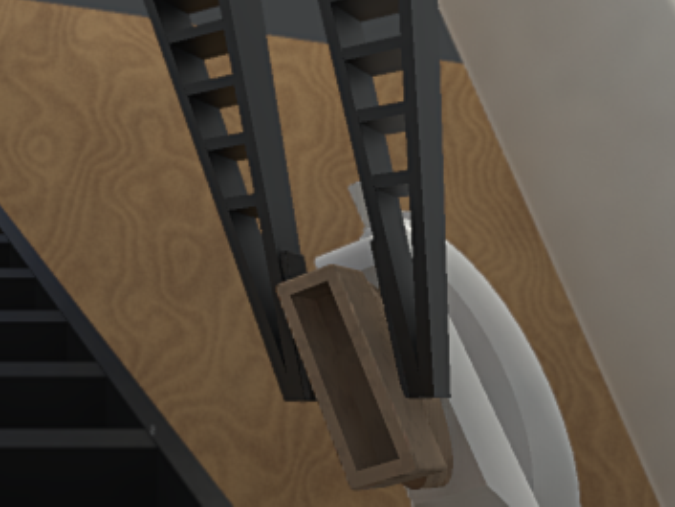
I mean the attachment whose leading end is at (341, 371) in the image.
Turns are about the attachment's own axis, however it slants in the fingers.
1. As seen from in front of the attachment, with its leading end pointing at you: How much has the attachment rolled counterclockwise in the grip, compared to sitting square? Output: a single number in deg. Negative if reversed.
13.3

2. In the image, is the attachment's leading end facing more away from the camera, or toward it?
Toward

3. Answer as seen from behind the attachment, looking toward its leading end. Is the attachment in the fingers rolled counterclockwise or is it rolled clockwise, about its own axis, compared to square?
Clockwise

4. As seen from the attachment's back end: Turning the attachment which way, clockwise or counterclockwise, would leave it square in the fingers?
Counterclockwise
